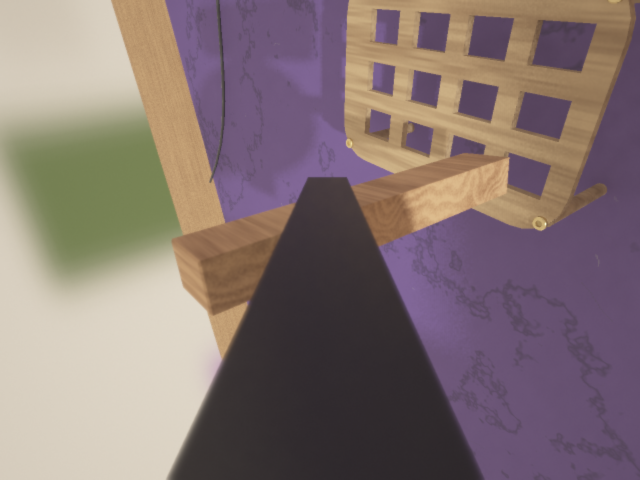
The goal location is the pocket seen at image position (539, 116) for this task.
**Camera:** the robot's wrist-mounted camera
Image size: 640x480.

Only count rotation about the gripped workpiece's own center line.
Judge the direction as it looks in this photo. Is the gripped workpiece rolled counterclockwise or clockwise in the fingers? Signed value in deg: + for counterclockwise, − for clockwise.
11
